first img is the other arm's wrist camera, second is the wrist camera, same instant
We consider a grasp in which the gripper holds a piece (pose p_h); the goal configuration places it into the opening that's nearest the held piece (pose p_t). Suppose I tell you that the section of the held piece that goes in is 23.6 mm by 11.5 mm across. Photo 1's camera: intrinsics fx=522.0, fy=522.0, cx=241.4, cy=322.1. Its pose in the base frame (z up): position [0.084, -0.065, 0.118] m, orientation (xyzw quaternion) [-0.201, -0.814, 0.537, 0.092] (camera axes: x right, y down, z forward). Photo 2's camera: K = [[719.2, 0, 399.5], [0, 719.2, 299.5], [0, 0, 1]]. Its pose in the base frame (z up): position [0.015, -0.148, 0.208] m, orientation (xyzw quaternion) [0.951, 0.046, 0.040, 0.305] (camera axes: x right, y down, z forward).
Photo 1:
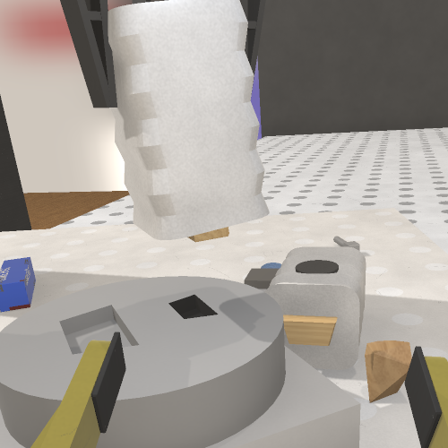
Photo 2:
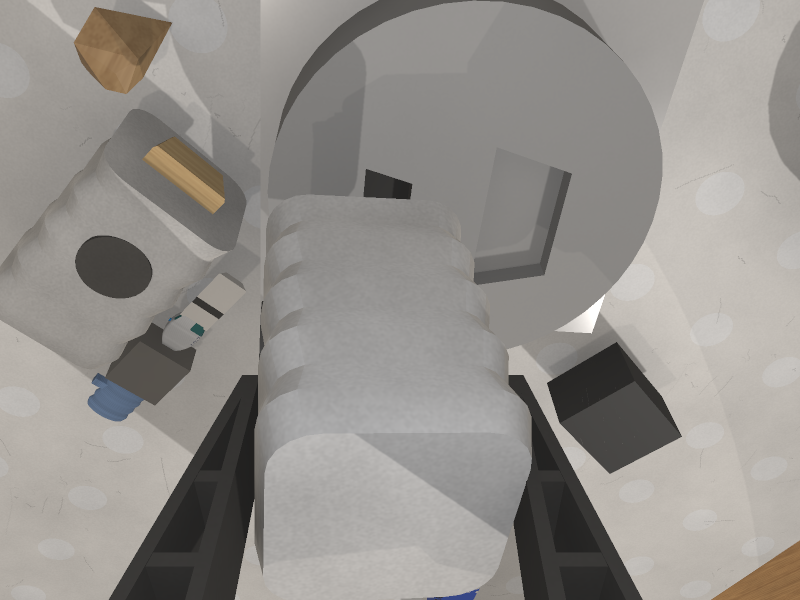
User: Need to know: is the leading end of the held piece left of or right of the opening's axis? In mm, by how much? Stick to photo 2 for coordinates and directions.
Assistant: 6.8 mm left
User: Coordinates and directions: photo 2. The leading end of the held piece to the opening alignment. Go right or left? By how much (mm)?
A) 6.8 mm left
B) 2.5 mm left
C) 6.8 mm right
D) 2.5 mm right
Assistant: C
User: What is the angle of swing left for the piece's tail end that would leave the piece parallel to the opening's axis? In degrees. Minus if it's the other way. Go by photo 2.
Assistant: +4
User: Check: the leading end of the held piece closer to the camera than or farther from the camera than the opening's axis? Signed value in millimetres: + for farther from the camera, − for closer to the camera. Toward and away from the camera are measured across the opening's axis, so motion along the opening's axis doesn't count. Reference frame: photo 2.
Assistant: -1.1
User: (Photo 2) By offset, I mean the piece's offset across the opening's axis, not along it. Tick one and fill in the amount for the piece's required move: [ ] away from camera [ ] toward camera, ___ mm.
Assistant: Away from camera, 1.1 mm
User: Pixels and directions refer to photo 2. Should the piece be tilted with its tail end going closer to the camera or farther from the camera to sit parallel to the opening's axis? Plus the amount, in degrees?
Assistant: 1° closer
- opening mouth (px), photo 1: (191, 307)
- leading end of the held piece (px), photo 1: (201, 233)
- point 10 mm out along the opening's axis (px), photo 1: (188, 281)
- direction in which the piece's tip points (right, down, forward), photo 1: [0.13, 0.89, 0.43]
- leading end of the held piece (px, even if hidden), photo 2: (358, 268)
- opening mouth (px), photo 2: (385, 213)
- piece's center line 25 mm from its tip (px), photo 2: (367, 339)
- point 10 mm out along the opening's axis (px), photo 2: (386, 233)
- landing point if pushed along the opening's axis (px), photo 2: (358, 210)
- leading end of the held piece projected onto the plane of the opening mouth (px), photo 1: (208, 303)
